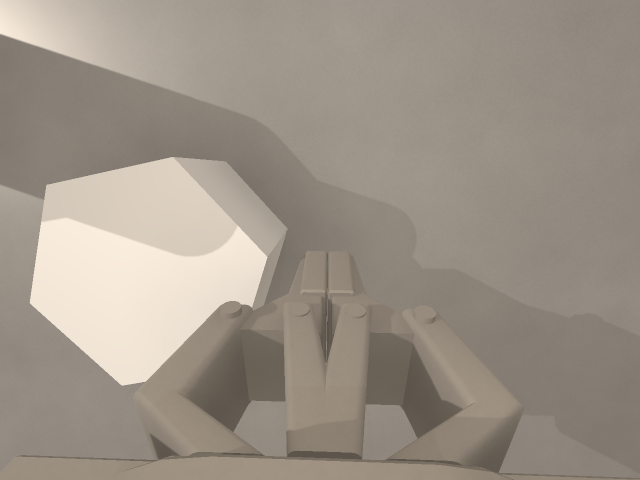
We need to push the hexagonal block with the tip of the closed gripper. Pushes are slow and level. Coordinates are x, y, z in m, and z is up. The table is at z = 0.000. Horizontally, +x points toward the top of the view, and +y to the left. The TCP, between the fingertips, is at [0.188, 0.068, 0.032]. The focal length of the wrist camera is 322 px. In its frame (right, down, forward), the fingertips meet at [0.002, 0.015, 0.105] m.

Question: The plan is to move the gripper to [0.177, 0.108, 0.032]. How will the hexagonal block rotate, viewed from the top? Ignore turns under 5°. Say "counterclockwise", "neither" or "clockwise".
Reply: clockwise

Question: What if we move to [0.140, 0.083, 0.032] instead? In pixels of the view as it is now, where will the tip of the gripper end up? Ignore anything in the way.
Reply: [285, 412]

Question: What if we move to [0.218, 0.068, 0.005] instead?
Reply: [328, 187]

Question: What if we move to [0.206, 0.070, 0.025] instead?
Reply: [321, 229]

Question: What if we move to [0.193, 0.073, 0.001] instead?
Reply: [315, 249]
